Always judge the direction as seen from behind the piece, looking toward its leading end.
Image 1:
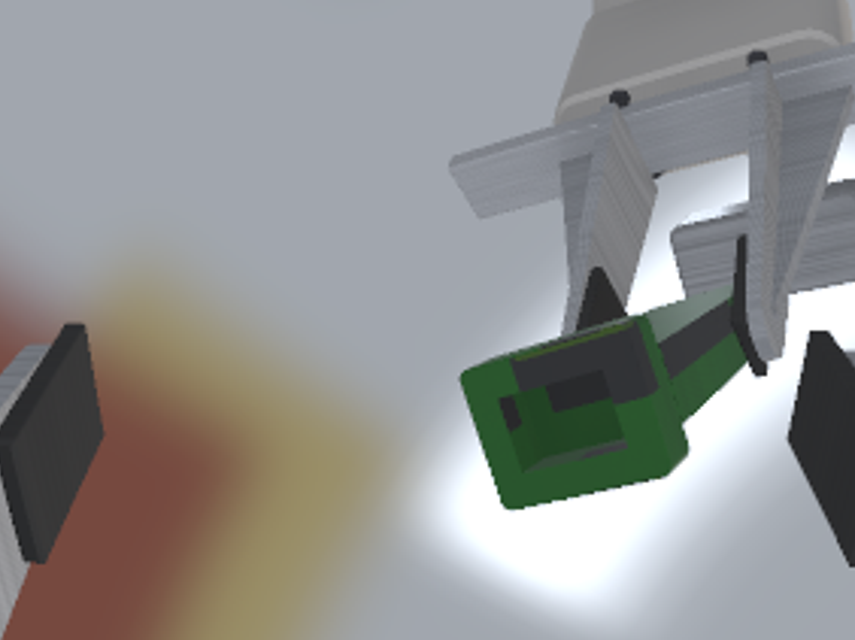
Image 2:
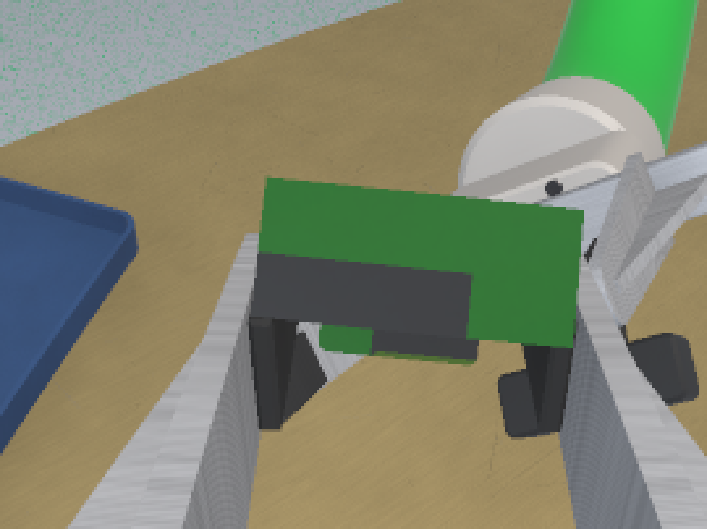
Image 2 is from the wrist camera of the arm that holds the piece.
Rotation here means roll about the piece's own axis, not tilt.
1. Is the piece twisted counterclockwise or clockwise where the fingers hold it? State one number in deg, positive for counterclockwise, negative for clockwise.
-5

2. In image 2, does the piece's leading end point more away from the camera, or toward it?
Away
